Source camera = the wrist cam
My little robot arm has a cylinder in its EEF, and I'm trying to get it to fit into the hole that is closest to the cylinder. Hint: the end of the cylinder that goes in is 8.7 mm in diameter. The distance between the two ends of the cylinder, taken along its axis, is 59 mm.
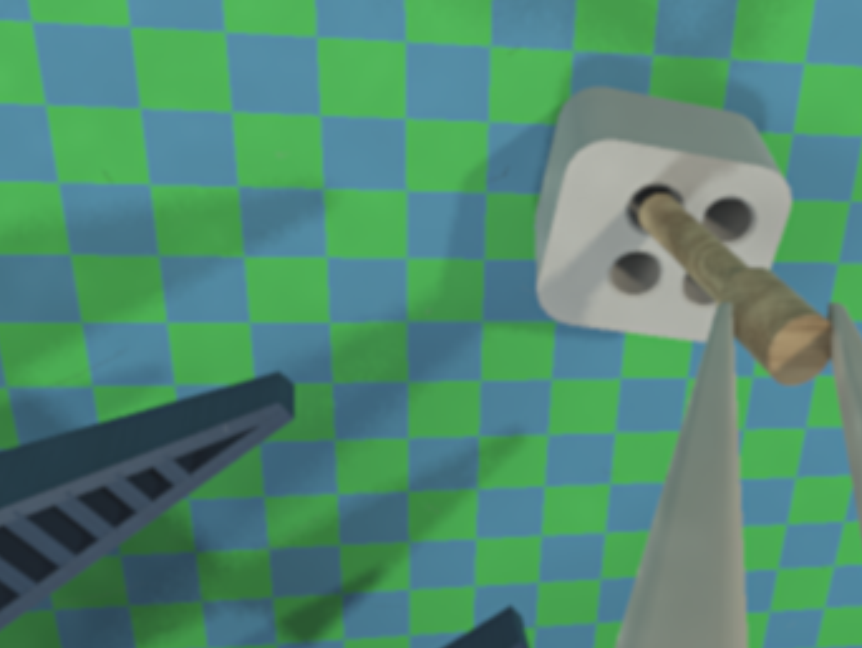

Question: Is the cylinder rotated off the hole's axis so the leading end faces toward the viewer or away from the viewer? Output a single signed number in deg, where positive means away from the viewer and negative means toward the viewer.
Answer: 0

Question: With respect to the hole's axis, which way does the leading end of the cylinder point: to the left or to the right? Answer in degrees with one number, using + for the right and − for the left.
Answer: -16

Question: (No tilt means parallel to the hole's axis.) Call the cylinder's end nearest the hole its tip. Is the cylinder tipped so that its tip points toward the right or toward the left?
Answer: Its tip points toward the left.
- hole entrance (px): (655, 210)
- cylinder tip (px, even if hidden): (656, 211)
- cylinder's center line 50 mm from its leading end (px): (775, 325)
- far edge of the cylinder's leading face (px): (660, 224)
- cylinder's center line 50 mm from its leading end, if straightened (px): (696, 356)
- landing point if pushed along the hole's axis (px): (655, 206)
